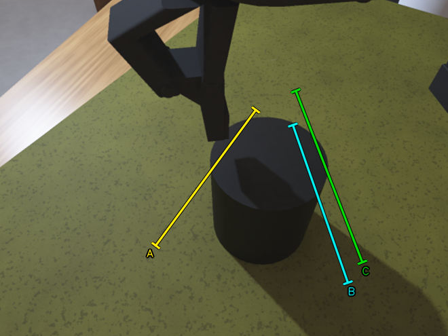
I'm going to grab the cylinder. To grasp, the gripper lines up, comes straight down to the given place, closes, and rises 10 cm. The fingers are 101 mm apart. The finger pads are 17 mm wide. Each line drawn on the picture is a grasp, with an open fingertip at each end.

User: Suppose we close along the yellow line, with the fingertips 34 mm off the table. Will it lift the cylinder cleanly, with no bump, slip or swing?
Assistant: No.
